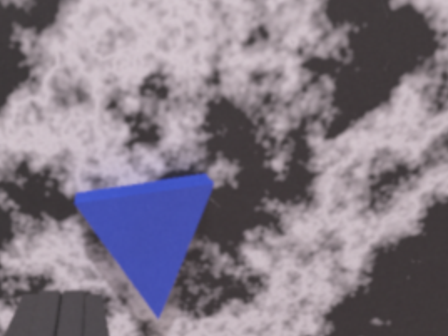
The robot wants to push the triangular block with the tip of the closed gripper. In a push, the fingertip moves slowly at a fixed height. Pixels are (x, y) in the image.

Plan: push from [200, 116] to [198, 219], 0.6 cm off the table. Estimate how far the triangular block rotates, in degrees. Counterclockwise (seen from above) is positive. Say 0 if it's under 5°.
-36
